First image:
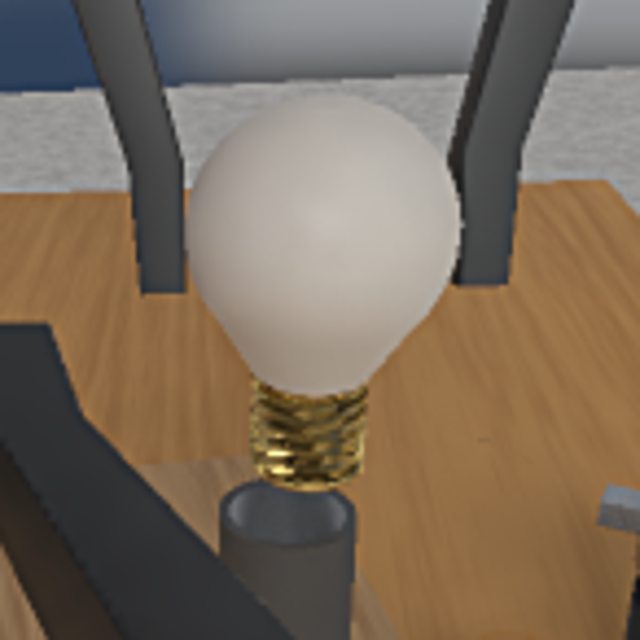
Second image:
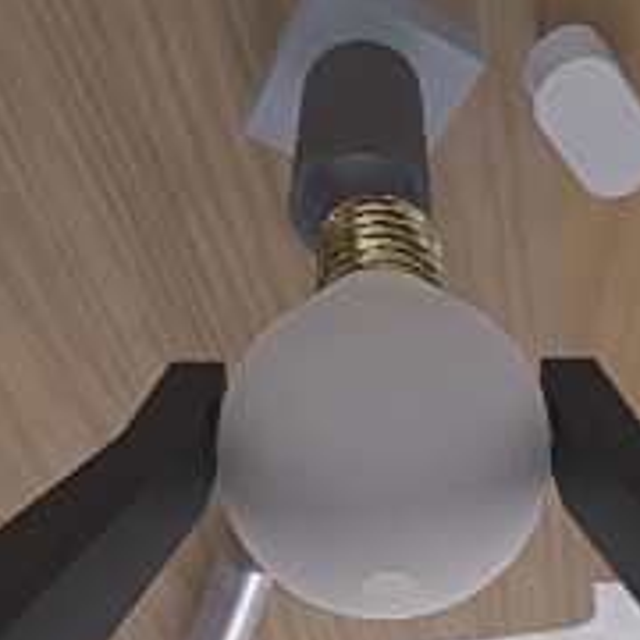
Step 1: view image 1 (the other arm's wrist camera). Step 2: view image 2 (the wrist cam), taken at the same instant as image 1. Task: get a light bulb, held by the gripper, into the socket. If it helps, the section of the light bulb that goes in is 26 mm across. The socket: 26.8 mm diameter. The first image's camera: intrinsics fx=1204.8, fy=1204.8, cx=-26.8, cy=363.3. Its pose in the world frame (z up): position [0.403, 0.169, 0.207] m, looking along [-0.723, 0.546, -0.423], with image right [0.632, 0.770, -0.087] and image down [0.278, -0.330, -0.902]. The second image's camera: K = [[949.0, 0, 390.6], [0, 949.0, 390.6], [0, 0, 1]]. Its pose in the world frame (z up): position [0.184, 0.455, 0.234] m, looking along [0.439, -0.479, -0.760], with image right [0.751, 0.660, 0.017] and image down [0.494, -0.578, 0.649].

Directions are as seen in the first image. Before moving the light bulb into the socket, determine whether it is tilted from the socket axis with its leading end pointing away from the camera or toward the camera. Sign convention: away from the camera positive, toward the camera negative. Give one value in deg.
4
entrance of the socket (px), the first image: (287, 511)
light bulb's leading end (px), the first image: (304, 463)
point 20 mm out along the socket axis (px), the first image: (289, 438)
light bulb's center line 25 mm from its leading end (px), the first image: (310, 370)
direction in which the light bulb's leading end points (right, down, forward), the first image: [0.08, 0.87, 0.48]
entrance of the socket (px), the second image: (360, 208)
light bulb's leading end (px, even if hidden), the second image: (377, 243)
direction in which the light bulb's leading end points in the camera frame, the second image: [-0.03, -0.70, 0.72]
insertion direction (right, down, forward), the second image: [-0.02, -0.65, 0.76]
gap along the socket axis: 13.7 mm
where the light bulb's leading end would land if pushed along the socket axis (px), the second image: (377, 210)
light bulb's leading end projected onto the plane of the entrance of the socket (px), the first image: (303, 513)

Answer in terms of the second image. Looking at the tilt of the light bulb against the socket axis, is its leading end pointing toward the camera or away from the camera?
toward
